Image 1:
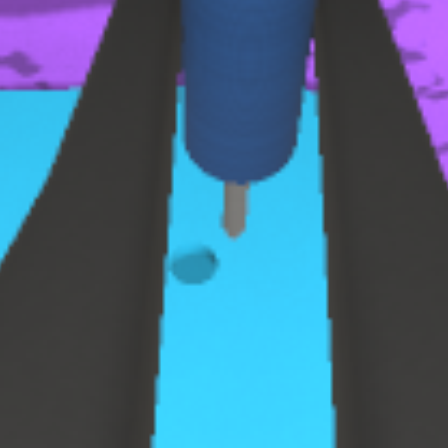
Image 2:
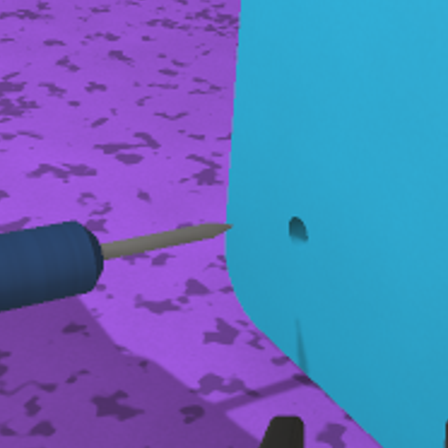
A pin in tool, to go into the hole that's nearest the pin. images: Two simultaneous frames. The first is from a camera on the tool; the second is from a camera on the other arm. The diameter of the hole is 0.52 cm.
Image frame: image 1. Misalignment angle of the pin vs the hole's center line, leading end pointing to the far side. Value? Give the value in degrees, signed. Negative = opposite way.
1.3

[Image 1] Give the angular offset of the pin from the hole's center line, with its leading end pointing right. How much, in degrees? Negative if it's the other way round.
-1.7

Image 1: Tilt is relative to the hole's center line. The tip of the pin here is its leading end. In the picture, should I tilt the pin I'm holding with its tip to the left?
No

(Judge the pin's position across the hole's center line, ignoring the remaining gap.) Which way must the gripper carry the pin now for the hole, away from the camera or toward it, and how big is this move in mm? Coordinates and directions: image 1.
Away from the camera, 1.2 mm.

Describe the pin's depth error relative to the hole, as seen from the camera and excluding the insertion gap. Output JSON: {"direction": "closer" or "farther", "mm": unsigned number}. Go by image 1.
{"direction": "closer", "mm": 1.2}
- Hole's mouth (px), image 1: (193,263)
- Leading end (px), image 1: (233,238)
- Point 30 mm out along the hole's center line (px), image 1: (184,137)
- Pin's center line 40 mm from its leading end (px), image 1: (245,45)
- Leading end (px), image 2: (232,226)
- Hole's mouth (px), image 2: (298,233)
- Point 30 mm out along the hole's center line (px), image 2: (121,278)
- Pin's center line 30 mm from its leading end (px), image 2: (42,264)
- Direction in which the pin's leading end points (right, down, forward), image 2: [0.81, -0.21, 0.54]
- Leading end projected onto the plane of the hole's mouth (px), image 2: (283,213)
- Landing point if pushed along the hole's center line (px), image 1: (233,272)

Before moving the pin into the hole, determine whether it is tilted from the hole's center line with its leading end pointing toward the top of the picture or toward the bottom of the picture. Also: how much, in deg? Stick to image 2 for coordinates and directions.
Down, 2.0°

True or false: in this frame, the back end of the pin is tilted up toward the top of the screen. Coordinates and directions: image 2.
True
